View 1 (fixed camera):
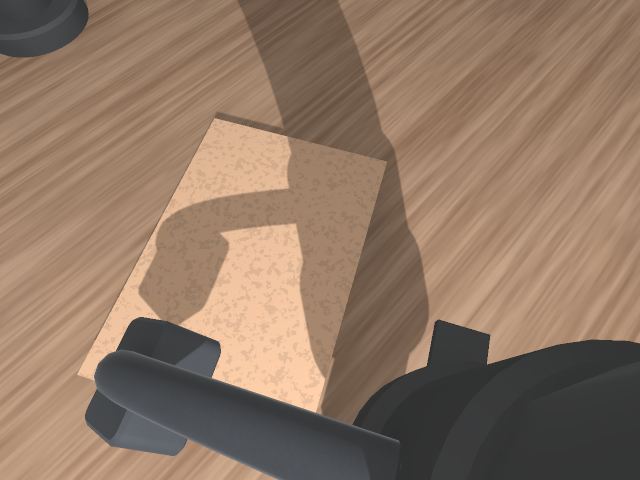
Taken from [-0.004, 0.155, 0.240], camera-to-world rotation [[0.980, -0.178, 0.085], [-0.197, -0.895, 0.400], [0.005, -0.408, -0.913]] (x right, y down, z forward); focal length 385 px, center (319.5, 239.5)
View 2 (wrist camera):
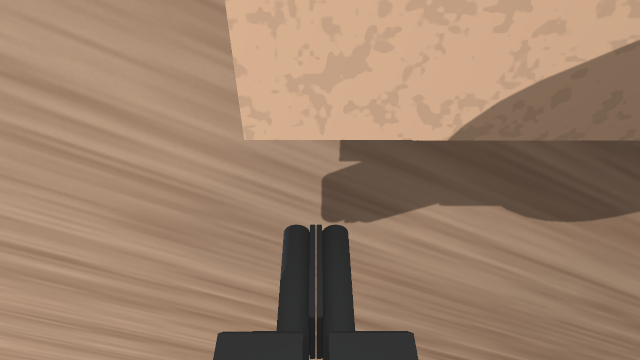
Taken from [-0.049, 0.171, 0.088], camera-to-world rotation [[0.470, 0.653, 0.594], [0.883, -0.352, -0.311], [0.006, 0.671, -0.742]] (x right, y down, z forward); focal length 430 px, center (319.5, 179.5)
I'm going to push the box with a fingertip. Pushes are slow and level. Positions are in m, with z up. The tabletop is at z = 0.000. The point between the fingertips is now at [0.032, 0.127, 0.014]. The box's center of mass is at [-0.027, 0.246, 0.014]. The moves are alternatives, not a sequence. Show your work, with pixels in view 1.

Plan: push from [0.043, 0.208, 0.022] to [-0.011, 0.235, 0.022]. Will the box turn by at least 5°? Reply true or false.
Center of mass: [254, 263]
Path: [379, 297] to [281, 271]
Looking along the push, its line passes 0.003 m left of the center of mass.
That leaves almost no lever to turn it.
Answer: false

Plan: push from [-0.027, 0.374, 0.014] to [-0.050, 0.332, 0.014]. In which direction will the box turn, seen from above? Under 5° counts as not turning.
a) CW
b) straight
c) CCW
Center of mass: [254, 263]
Path: [232, 107] to [206, 158]
Looking along the push, its line passes 0.061 m right of the center of mass.
Pushing on the right turns it counterclockwise.
Answer: c

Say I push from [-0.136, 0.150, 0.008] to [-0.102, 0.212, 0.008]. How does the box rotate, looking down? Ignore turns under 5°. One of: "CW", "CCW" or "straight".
Center of mass: [254, 263]
Path: [70, 477] to [136, 343]
Looking along the push, its line passes 0.050 m left of the center of mass.
Pushing on the left turns it clockwise.
Answer: CW

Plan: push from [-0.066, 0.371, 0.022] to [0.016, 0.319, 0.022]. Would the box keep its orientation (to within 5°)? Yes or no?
Center of mass: [254, 263]
Path: [176, 111] to [299, 150]
Looking along the push, its line passes 0.084 m left of the center of mass.
Pushing on the left turns it clockwise.
Answer: No

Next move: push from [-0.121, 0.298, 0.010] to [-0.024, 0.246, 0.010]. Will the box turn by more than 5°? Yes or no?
Center of mass: [254, 263]
Path: [105, 219] to [259, 264]
Looking along the push, its line passes 0.001 m left of the center of mass.
That leaves almost no lever to turn it.
Answer: No
